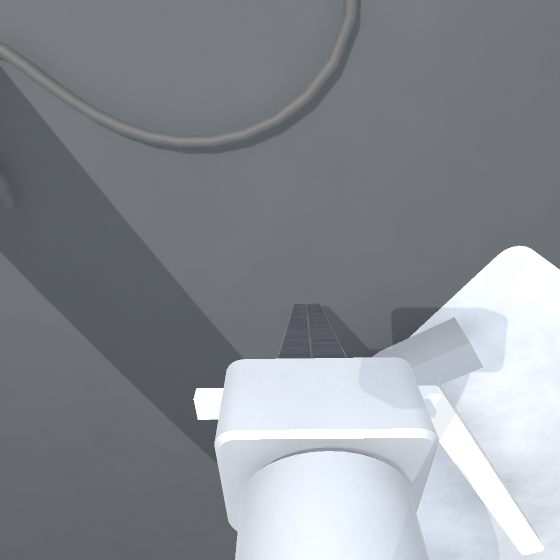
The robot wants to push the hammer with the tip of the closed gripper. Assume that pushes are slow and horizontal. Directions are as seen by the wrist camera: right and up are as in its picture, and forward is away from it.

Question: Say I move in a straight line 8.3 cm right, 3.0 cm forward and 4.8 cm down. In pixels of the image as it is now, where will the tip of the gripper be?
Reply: (448, 388)

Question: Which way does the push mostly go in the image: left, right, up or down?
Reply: right

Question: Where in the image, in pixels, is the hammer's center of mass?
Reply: (426, 388)

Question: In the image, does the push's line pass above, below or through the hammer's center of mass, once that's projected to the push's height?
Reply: Above it

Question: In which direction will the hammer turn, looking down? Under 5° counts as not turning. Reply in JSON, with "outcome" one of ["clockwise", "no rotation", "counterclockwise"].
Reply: {"outcome": "clockwise"}

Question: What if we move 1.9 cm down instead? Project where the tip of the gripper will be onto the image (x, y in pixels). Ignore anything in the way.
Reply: (306, 346)

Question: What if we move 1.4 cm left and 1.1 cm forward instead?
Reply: (278, 306)

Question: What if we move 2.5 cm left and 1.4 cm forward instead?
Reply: (256, 305)
